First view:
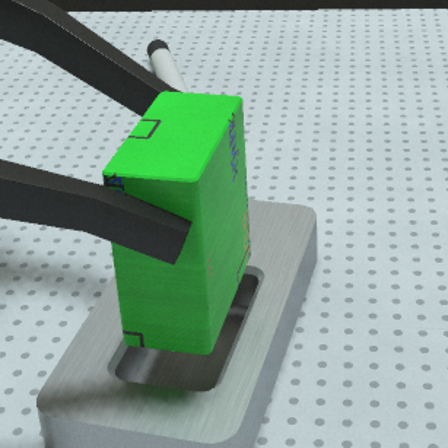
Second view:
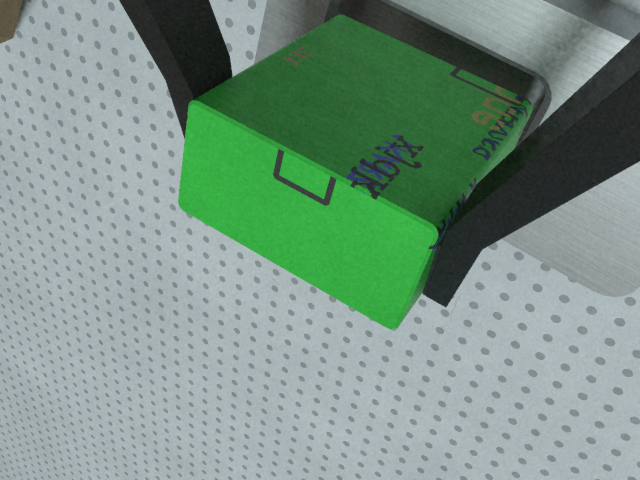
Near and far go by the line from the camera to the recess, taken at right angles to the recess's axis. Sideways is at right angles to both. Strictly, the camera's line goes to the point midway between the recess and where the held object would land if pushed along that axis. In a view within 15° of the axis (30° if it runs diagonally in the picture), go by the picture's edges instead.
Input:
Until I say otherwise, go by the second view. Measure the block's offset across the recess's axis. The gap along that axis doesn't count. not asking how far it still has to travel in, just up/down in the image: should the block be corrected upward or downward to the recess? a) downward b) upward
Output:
b

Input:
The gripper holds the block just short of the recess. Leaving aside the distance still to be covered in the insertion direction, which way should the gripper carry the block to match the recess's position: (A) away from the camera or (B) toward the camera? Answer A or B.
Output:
A

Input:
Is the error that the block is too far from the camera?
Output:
No

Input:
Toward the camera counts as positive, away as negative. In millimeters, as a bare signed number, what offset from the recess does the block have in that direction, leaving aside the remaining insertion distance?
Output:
0.9

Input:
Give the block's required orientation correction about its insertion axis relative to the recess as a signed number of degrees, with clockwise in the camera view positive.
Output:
2°

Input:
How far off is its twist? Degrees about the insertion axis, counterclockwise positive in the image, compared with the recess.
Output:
+2
